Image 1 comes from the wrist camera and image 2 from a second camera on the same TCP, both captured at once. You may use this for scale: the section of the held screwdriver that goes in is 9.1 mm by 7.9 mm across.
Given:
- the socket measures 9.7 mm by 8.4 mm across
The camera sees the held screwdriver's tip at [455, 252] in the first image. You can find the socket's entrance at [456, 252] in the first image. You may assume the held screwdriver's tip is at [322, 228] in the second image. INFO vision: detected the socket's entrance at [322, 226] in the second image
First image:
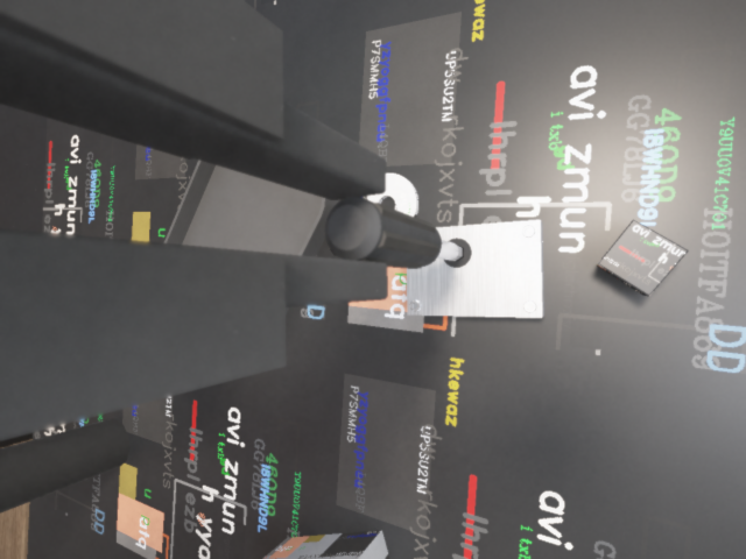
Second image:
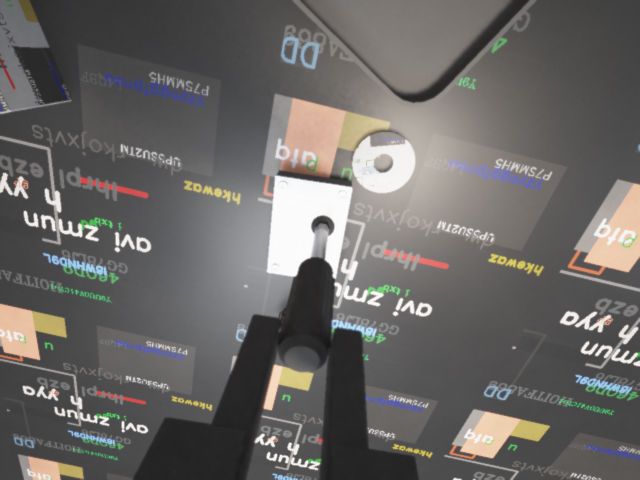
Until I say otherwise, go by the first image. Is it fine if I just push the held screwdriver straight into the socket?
Yes. It's lined up and straight, so push it straight in.
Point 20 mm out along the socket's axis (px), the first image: [445, 250]
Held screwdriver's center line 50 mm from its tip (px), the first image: [424, 245]
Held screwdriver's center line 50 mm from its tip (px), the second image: [316, 267]
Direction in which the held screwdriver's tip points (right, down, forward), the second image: [0.07, -0.45, 0.89]
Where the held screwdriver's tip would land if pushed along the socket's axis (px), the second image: [322, 227]
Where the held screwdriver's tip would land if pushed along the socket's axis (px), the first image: [456, 252]
